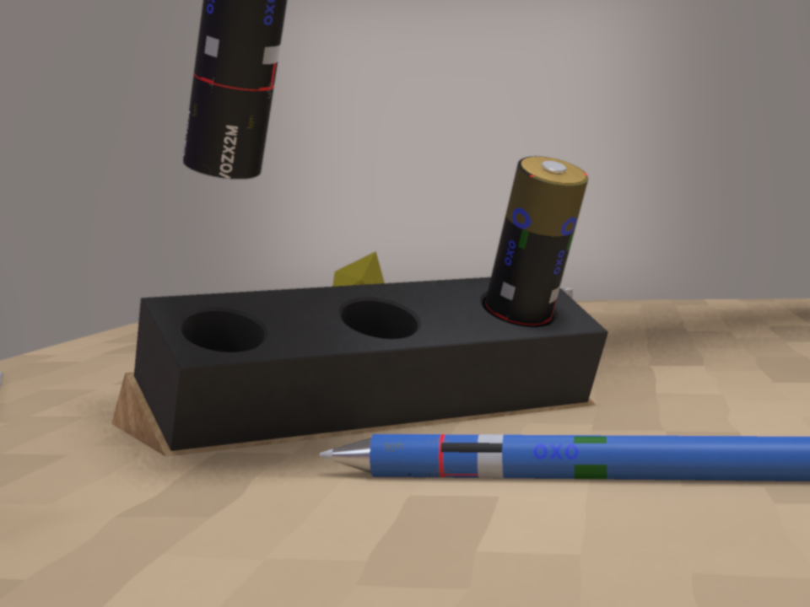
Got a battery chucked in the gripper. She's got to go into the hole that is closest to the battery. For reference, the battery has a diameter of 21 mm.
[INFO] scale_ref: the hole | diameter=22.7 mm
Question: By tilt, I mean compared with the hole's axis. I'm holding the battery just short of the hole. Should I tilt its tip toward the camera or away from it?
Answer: Away from the camera.
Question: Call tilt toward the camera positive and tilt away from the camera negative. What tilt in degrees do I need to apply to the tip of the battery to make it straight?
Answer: -6°
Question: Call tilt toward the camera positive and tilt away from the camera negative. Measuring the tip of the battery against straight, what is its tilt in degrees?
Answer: +6°
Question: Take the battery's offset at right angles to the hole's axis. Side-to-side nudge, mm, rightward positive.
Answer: 5.7 mm
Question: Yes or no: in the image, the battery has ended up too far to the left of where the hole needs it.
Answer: Yes
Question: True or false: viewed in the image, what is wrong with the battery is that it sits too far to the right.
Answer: False
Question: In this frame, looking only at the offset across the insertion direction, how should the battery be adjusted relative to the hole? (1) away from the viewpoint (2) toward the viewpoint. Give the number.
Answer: 2
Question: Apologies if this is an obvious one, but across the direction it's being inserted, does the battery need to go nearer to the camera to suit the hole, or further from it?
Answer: nearer
